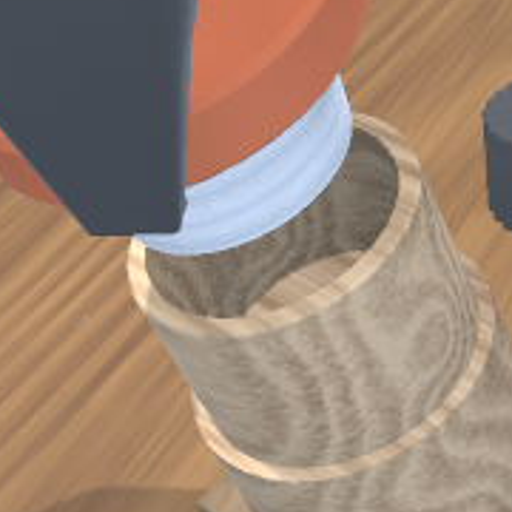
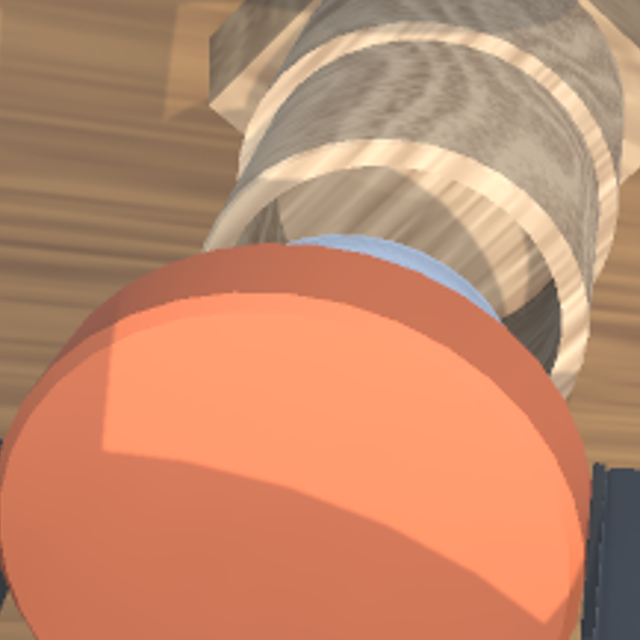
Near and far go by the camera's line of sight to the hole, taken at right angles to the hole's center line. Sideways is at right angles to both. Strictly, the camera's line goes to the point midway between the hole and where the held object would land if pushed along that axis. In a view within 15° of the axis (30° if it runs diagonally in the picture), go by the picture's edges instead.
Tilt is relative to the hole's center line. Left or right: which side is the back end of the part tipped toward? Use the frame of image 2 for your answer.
Left
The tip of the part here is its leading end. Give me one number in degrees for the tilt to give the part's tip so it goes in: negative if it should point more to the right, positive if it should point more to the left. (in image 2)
+2°
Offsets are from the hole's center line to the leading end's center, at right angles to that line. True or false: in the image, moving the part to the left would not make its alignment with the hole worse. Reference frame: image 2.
False
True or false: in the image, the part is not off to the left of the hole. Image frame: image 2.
False
